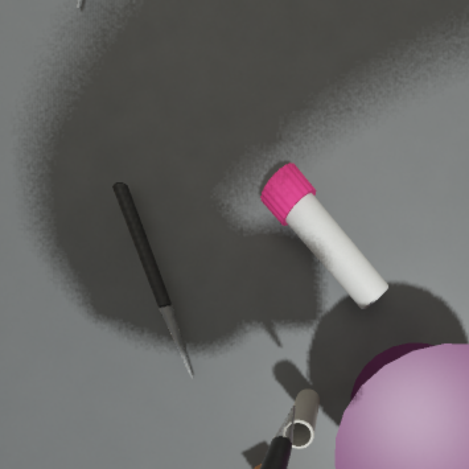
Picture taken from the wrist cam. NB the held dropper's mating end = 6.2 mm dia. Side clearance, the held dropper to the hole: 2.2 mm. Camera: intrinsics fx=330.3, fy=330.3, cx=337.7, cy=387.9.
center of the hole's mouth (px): [298, 434]
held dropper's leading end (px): [294, 407]
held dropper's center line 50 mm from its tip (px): [275, 464]
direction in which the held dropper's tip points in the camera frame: [-0.03, -0.24, 0.97]
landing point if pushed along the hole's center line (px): [294, 406]
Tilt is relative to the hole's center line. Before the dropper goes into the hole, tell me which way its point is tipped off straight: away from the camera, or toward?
Away
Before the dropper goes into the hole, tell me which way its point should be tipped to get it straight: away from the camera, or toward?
Toward
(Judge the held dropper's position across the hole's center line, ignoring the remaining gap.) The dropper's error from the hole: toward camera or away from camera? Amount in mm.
Toward camera, 11.4 mm.
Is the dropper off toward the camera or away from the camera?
toward the camera
